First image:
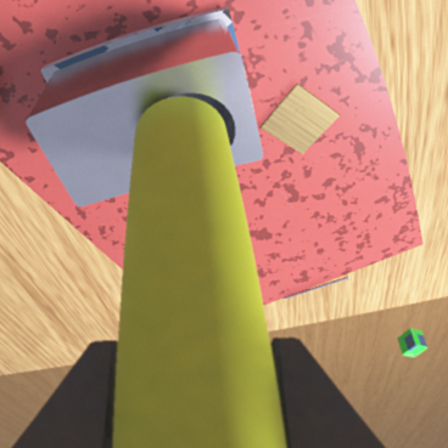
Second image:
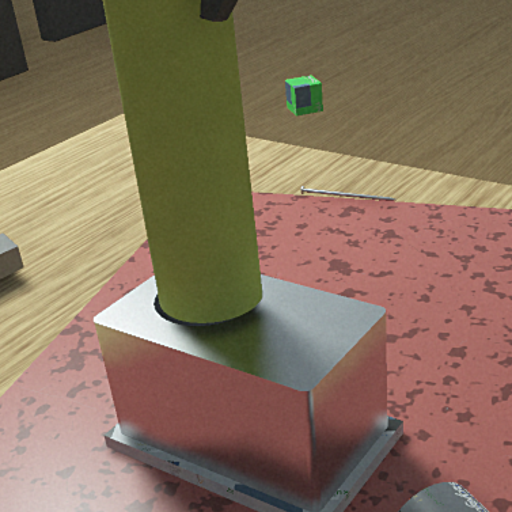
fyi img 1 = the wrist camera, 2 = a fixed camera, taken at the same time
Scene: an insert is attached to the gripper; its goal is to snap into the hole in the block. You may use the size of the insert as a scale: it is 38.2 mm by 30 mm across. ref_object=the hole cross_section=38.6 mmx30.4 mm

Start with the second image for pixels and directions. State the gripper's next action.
Turn the insert 15° counterclockwise, as seen from its rear end. Shift the insert 2.3 mm left and 3.5 mm farther from the camera. Then push it straight in.
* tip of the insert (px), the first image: (180, 137)
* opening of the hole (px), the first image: (190, 133)
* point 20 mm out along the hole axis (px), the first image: (192, 158)
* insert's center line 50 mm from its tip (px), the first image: (185, 213)
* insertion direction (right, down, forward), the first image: [-0.03, -0.81, 0.59]
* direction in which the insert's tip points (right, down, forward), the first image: [-0.03, -0.81, 0.59]
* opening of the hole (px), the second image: (206, 296)
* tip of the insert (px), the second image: (212, 293)
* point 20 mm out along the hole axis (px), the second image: (199, 248)
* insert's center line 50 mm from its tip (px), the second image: (193, 164)
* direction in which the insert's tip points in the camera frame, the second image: [0.06, 0.83, 0.55]
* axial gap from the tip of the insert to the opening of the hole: 3.0 mm
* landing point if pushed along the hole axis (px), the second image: (213, 300)
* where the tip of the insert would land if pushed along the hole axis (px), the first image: (180, 133)
